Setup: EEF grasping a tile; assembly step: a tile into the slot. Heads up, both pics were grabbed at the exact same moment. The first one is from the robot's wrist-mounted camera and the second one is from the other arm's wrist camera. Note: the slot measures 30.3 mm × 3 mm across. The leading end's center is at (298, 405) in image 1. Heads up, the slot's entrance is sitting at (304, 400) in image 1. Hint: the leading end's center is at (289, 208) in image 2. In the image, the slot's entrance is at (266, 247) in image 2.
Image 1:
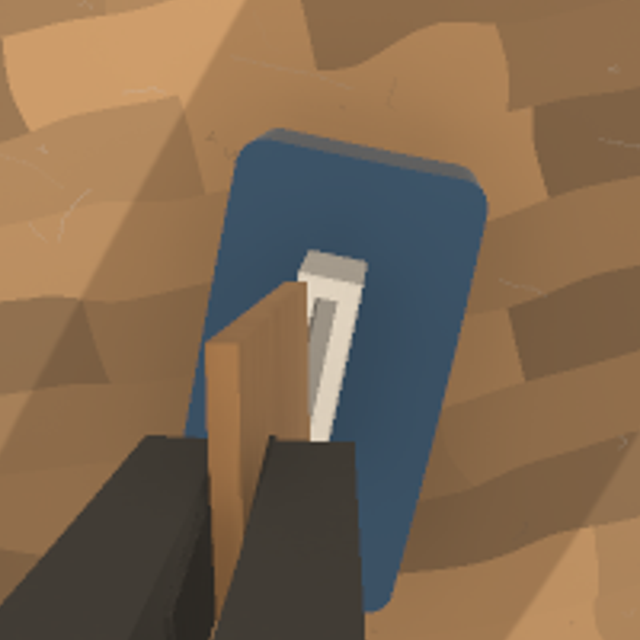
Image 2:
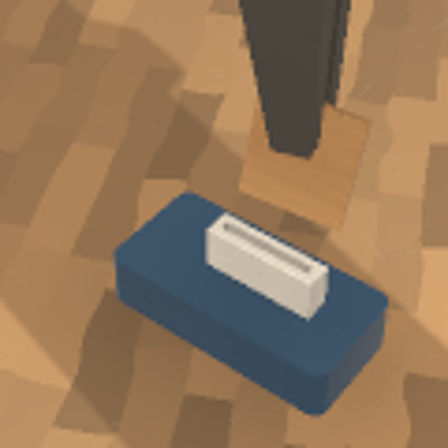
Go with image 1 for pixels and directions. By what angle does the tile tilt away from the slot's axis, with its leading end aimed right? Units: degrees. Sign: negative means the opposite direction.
4
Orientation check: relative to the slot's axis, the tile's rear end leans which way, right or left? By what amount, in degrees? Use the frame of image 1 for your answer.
left, 4°
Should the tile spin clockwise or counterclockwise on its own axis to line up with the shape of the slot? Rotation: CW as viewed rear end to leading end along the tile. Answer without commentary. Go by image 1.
clockwise
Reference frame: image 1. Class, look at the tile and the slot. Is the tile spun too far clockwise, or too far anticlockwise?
anticlockwise
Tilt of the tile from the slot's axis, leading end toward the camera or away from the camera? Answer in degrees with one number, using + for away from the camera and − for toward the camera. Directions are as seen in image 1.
6
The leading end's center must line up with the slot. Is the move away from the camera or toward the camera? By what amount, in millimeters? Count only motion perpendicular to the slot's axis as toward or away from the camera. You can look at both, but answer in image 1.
away, 6.9 mm
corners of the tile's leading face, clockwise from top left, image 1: (285, 281), (307, 282), (312, 521), (290, 520)
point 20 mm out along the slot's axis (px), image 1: (287, 461)
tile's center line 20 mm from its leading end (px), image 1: (267, 457)
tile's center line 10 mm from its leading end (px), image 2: (296, 181)
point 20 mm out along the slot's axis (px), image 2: (268, 194)
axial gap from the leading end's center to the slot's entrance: 18.7 mm
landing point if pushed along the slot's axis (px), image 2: (286, 257)
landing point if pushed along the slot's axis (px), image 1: (313, 355)
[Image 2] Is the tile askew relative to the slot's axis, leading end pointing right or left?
left
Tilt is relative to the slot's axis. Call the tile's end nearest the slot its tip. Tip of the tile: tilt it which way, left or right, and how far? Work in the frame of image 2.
7° to the right
